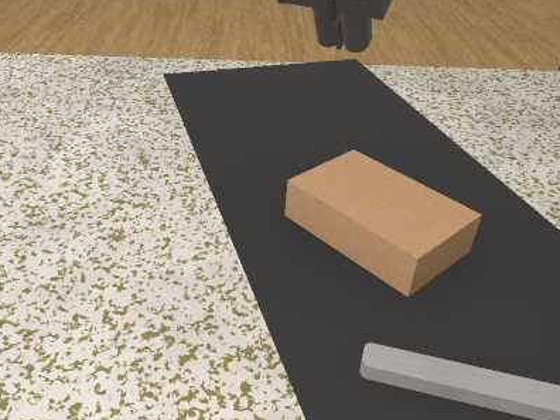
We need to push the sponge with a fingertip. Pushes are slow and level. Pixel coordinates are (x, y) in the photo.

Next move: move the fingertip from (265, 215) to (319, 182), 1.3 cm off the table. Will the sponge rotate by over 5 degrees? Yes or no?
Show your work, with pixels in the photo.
In the photo, it goes mostly right.
The center of mass is at (377, 215).
The push's line passes above the center of mass.
Pushing right, above the center of mass, turns it clockwise.
Answer: Yes
